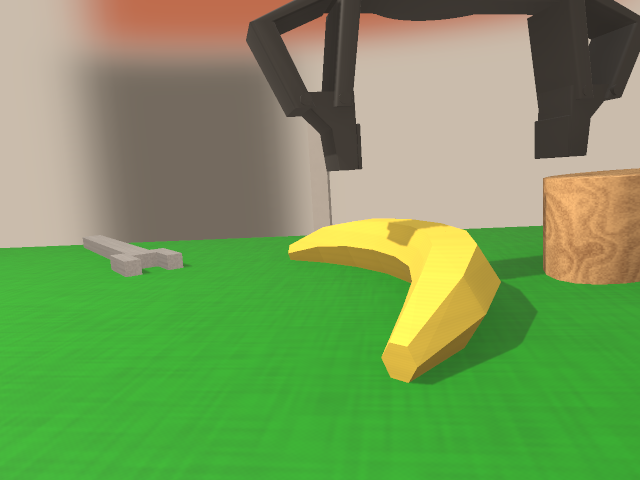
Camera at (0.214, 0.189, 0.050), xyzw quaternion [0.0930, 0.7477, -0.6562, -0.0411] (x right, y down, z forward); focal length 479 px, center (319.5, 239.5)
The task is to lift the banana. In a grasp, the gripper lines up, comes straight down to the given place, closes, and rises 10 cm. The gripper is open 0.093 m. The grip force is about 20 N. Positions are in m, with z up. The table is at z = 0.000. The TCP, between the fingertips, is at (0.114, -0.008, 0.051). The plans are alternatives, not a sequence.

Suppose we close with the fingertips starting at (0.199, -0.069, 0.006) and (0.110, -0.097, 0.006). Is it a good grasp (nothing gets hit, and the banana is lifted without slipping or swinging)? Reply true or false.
true

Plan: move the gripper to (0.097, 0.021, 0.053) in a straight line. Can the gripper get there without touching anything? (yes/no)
yes
